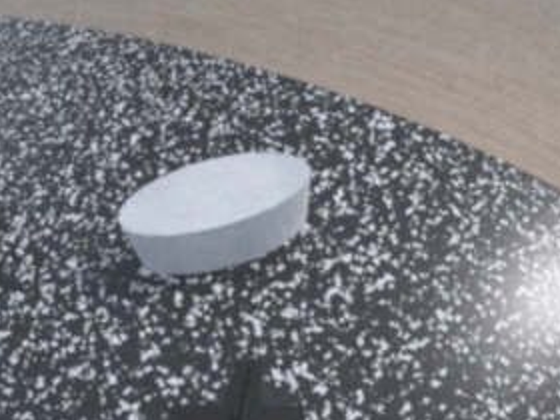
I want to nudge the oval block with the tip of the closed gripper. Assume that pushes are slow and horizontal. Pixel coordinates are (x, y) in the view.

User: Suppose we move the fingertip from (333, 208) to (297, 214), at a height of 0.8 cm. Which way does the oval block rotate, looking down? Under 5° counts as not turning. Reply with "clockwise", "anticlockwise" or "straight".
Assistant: straight
